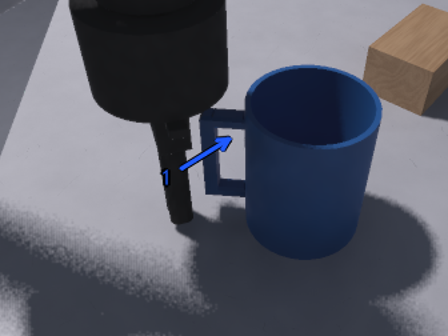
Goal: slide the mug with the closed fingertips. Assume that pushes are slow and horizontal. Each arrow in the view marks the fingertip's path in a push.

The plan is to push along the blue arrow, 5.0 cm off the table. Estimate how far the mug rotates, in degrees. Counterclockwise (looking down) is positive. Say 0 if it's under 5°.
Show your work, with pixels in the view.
The push goes from [181, 168] to [228, 139].
In the view, it goes mostly right.
The center of mass is at [297, 171]. Projected to the push's height, it's at [297, 164].
The push's line passes above the center of mass.
Pushing right, above the center of mass, turns it clockwise.
Answer: -24
